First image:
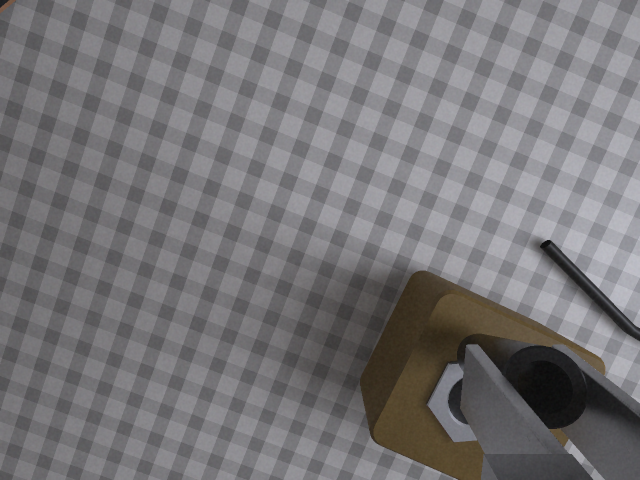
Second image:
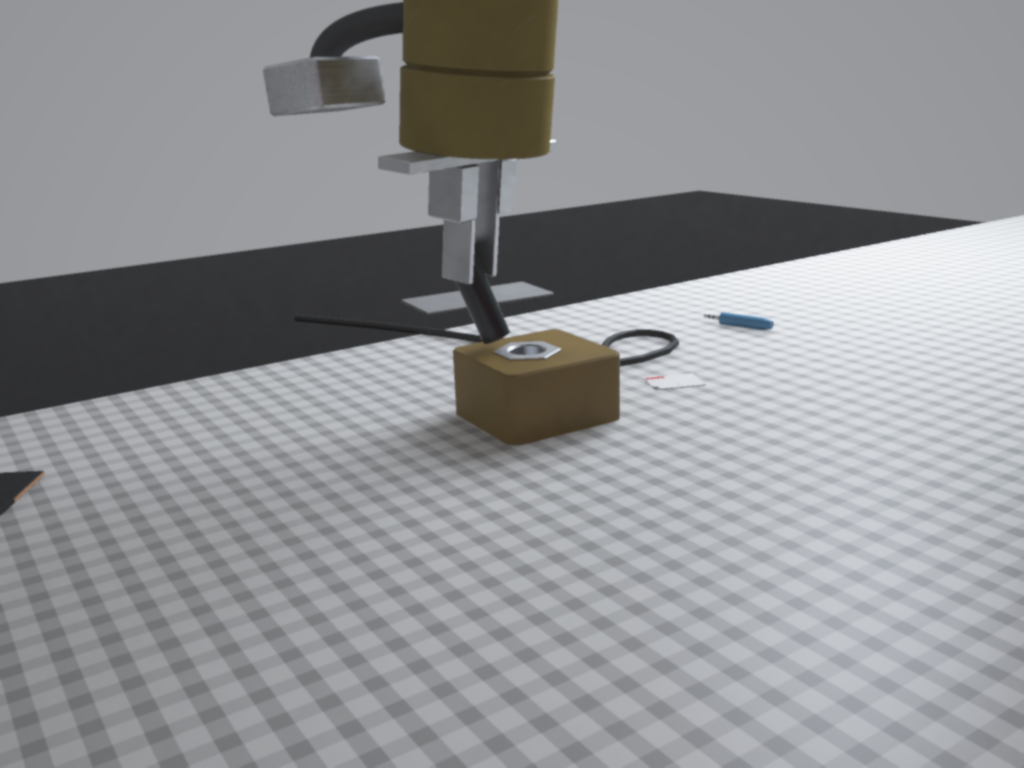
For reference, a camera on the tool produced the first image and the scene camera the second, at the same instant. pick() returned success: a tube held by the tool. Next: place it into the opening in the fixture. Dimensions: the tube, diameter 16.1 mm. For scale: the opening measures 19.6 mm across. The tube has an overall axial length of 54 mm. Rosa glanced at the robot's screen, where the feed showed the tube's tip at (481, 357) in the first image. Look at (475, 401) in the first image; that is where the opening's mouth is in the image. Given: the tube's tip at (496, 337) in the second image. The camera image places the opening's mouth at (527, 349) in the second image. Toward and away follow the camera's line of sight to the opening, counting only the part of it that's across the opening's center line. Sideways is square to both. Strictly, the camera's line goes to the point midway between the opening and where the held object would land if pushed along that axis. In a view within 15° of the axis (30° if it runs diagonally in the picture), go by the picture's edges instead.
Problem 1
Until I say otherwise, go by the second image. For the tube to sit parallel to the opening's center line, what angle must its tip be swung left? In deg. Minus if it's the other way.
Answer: 21.2

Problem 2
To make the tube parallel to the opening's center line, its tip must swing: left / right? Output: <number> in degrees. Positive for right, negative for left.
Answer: -21.2

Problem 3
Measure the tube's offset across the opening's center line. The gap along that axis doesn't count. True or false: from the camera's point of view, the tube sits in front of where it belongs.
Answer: False

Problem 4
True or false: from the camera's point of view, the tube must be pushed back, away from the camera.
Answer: False

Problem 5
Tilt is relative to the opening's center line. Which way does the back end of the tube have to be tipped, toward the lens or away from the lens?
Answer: Toward the lens

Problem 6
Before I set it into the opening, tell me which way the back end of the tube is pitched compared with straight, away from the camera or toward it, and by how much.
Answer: Away from the camera by 1.7°

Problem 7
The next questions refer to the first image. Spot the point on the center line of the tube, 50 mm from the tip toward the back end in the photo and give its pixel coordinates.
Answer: (536, 383)

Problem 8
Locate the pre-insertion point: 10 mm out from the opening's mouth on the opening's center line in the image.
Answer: (488, 418)

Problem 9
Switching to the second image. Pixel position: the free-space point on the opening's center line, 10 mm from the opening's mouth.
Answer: (526, 331)

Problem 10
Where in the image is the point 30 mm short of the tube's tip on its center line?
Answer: (474, 287)

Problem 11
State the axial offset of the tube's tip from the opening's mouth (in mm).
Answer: 5 mm

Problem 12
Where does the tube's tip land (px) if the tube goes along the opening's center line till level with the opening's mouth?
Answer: (497, 345)

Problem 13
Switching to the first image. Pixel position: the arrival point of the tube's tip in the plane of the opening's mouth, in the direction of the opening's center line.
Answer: (475, 351)
